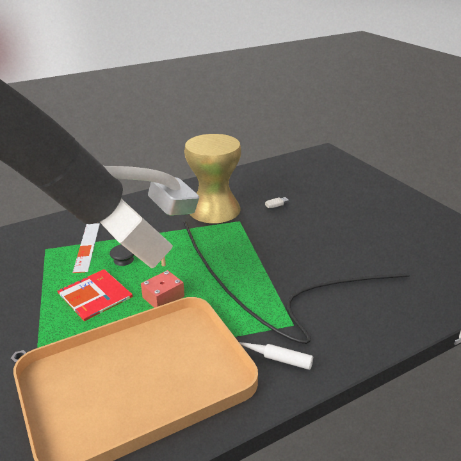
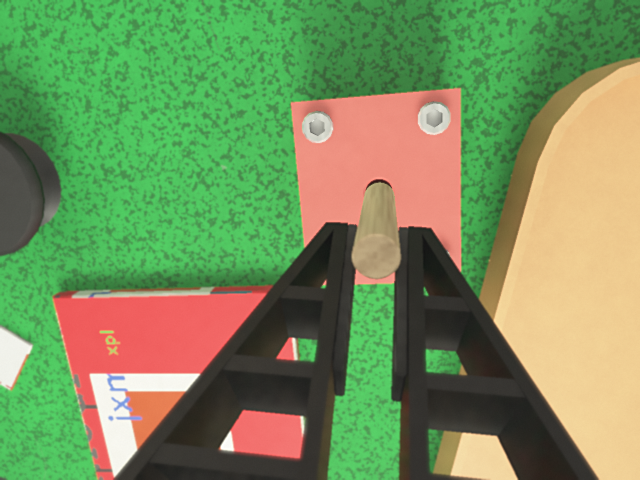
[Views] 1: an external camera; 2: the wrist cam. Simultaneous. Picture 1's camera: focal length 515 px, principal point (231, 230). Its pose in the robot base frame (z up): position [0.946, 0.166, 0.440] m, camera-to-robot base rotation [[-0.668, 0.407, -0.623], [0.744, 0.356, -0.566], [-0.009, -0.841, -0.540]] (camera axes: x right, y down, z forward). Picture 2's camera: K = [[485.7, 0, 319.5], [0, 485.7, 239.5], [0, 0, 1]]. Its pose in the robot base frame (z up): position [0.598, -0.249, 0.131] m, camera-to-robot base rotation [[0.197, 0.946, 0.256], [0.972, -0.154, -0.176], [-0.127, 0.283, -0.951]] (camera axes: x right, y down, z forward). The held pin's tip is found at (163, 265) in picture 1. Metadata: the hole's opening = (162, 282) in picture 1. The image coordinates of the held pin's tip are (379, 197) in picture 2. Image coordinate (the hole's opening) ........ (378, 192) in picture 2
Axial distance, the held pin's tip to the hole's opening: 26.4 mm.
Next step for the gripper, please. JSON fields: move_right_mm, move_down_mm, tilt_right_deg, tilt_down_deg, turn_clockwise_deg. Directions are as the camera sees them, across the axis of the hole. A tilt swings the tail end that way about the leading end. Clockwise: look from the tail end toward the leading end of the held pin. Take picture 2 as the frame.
{"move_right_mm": -0.2, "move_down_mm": 4.3, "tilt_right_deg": 0, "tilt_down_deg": 0, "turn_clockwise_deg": 0}
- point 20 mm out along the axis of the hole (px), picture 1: (161, 270)
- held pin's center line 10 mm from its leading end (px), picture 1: (163, 258)
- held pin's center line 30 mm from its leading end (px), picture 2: (376, 252)
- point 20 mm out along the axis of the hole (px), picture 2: (377, 213)
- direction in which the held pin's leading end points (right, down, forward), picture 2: [0.13, -0.28, 0.95]
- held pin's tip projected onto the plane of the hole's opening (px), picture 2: (380, 173)
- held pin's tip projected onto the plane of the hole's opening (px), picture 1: (165, 281)

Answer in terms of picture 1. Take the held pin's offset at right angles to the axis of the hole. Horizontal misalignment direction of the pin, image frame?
right
